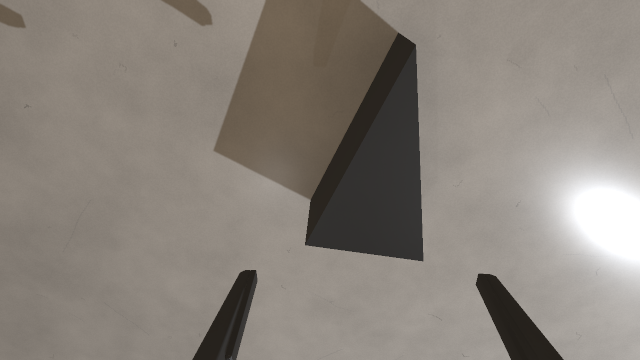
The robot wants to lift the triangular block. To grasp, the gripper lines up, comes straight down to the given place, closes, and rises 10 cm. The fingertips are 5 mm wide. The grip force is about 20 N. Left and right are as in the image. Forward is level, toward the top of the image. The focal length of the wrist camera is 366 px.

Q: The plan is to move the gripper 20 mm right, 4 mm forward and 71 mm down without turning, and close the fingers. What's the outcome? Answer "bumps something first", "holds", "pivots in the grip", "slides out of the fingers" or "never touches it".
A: holds

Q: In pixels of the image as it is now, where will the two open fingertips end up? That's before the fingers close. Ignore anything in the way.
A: [324, 171] and [471, 171]

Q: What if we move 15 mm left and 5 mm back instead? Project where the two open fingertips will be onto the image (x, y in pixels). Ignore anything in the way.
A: [215, 284] and [428, 288]

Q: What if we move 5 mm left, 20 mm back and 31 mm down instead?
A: [262, 259] and [430, 262]

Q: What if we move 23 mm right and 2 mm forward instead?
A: [326, 271] and [551, 274]
